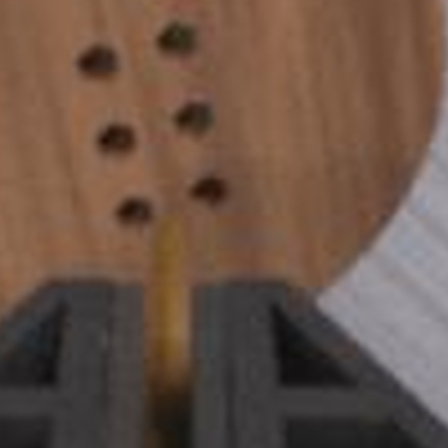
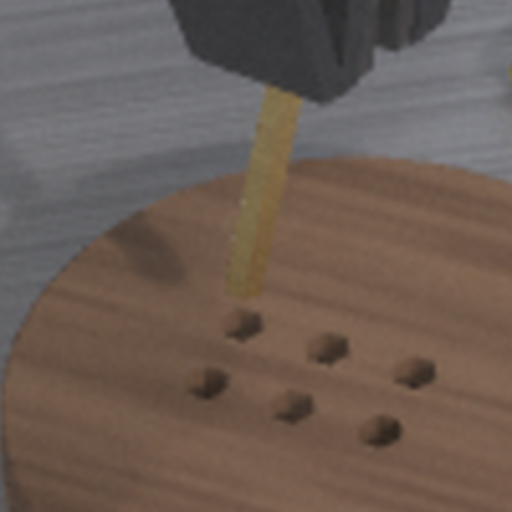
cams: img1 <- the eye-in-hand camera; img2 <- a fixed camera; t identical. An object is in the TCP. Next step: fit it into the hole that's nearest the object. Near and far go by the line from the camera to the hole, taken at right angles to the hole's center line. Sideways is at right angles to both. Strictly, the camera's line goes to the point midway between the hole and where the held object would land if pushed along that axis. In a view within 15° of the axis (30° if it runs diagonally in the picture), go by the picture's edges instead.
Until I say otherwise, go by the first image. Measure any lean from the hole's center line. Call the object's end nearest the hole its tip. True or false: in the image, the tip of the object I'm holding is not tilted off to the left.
True
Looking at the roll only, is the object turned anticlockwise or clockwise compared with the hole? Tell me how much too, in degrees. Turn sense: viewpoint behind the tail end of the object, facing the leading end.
Unclear from this view: probably between 19 deg clockwise and 10 deg anticlockwise. A closer look or another angle would help.
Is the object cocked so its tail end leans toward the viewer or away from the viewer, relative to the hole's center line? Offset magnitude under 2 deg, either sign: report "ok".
toward
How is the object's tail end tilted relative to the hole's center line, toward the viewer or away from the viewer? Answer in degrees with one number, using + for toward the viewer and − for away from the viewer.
+9
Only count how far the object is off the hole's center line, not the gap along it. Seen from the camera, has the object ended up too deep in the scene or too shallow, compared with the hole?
Too shallow
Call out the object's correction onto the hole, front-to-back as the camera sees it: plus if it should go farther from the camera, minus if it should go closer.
+0.8 mm
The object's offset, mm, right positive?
2.1 mm
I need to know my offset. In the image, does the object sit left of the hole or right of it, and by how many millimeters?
Right of it, 2.1 mm
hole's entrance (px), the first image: (134, 215)
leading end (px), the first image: (169, 230)
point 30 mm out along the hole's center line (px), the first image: (223, 414)
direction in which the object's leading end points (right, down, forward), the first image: [0.00, -0.38, 0.93]
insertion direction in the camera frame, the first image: [-0.23, -0.43, 0.87]
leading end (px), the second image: (243, 289)
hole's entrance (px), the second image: (241, 324)
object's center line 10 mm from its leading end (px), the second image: (264, 184)
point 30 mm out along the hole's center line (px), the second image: (229, 41)
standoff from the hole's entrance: 6.1 mm
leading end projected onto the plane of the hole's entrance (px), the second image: (245, 344)
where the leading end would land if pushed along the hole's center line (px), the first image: (153, 197)
